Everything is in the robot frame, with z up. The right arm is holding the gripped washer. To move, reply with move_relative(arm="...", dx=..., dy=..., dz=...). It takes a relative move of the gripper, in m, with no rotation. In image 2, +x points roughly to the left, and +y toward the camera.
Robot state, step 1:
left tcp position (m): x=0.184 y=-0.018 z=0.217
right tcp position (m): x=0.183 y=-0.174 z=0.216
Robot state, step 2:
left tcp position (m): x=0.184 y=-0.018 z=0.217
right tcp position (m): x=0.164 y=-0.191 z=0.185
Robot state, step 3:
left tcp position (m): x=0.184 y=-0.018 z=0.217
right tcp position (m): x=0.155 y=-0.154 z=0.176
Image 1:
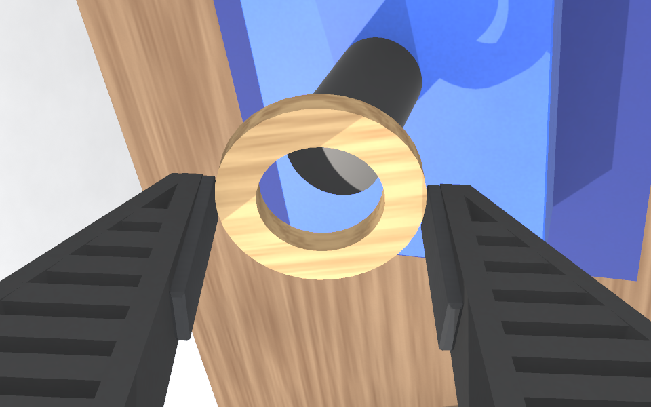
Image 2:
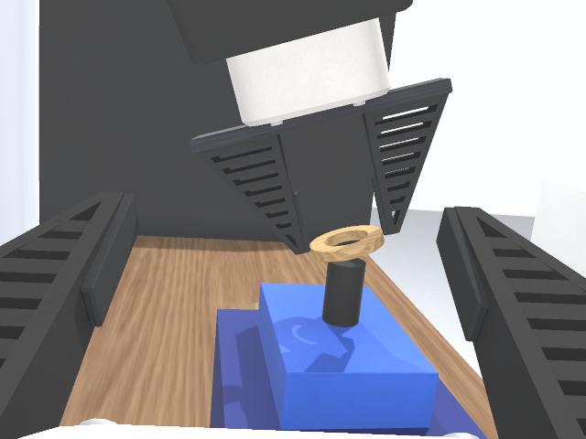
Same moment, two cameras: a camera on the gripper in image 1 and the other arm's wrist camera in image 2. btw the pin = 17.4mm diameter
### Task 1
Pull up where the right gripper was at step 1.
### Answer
x=0.183 y=-0.174 z=0.216
